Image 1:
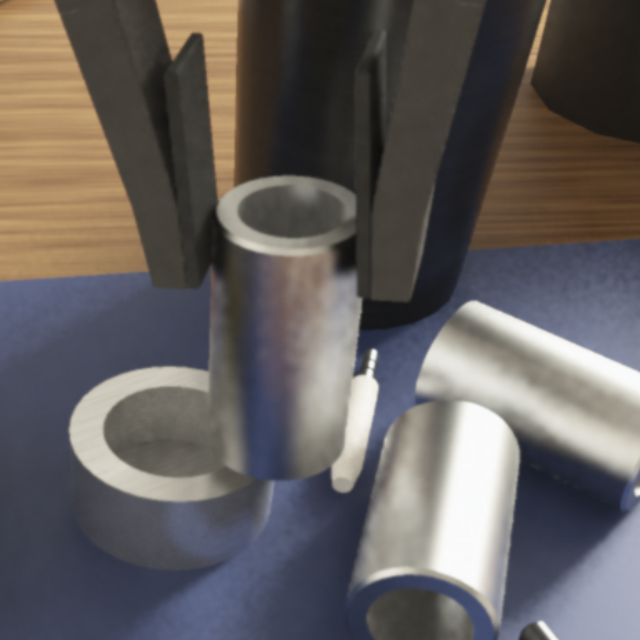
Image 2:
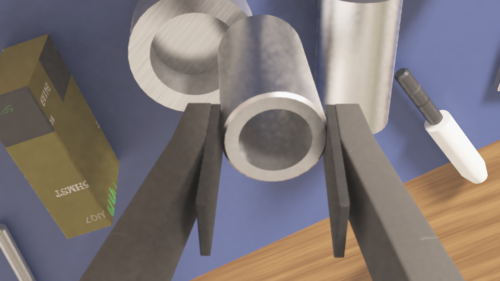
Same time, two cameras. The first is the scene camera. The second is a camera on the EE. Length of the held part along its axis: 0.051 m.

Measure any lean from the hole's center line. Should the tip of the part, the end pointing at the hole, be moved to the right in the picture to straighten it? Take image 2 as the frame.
No
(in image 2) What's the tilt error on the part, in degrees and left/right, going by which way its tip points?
3° right
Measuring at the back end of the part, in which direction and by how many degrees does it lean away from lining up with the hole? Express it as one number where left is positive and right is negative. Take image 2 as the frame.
+3°
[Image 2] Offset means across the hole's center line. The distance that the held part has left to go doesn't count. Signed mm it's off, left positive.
-21.2 mm
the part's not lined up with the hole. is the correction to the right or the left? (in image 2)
to the left
